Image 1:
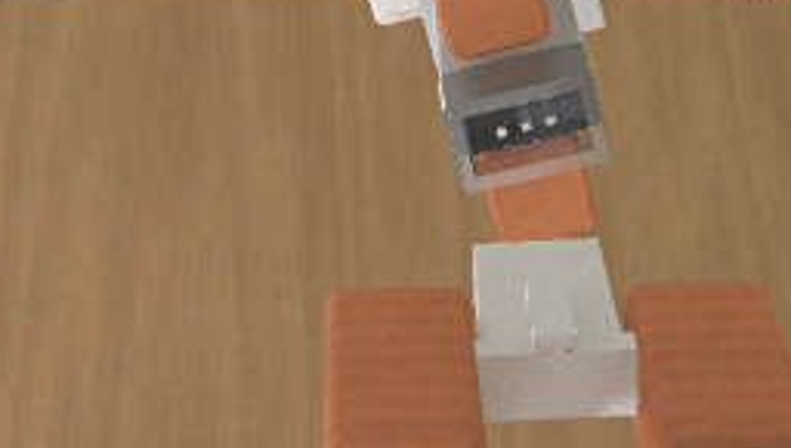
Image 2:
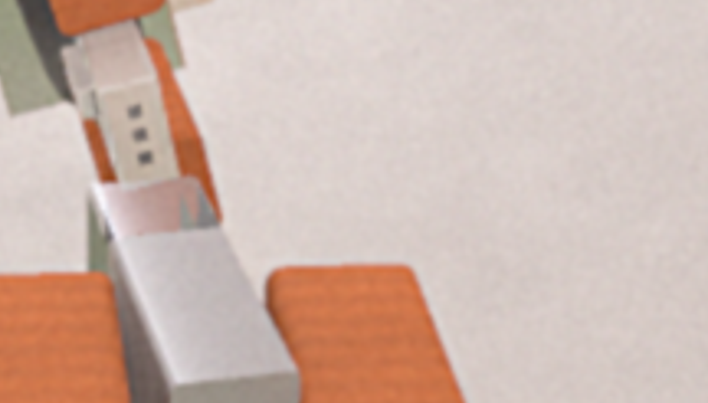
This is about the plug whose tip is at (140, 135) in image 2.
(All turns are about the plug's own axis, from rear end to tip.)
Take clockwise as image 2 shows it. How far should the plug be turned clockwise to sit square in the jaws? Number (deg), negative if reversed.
-2
